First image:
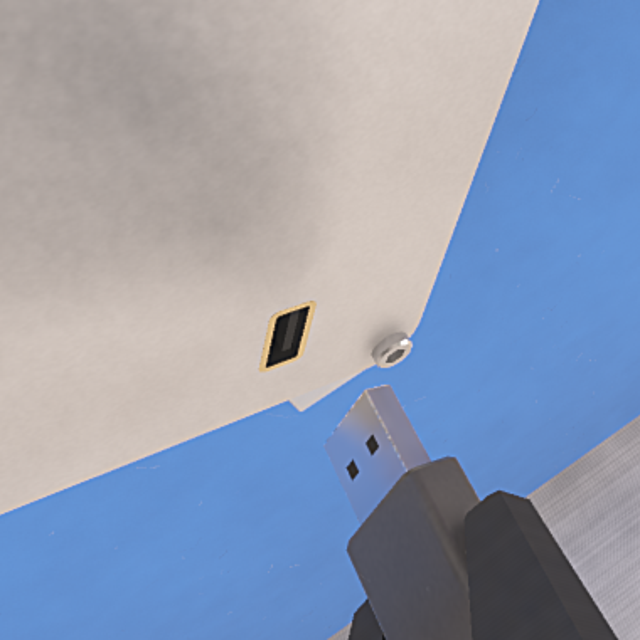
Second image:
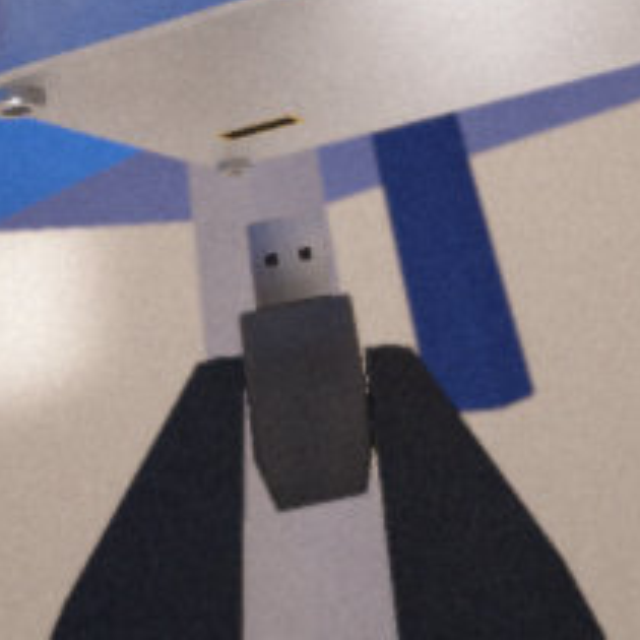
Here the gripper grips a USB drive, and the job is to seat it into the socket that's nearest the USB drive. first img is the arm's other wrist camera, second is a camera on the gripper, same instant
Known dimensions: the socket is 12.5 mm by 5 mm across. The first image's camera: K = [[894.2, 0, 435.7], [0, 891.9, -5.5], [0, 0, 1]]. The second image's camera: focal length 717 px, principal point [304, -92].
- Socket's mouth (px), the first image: [287, 337]
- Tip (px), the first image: [355, 414]
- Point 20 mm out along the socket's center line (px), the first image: [348, 468]
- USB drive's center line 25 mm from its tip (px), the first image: [453, 606]
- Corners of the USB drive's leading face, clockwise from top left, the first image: [364, 388], [390, 382], [348, 437], [321, 445]
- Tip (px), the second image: [283, 219]
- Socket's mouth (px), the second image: [259, 128]
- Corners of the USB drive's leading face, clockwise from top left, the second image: [245, 224], [320, 211], [319, 214], [247, 226]
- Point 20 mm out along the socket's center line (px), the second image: [278, 259]
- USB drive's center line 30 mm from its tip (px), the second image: [314, 446]
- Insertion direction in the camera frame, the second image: [-0.18, -0.85, 0.49]
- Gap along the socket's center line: 14 mm
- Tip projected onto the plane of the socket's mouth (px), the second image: [270, 131]
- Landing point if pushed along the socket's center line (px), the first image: [312, 326]

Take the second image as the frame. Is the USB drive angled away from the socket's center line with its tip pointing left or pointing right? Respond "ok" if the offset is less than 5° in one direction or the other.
ok

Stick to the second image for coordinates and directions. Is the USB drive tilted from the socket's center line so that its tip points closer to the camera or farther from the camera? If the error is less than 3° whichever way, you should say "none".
none

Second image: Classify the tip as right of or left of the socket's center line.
Right

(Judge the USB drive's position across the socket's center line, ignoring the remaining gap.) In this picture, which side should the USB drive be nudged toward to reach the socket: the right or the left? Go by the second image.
It should be nudged toward the left.

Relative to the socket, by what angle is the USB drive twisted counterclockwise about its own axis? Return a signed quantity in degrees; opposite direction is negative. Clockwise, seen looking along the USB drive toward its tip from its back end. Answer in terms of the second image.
-19

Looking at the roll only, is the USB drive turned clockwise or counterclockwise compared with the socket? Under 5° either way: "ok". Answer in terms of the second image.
Clockwise

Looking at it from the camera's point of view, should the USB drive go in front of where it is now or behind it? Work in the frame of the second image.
front

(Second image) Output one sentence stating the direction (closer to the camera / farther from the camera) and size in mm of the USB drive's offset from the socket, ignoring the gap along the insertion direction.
The USB drive is 4 mm farther from the camera.
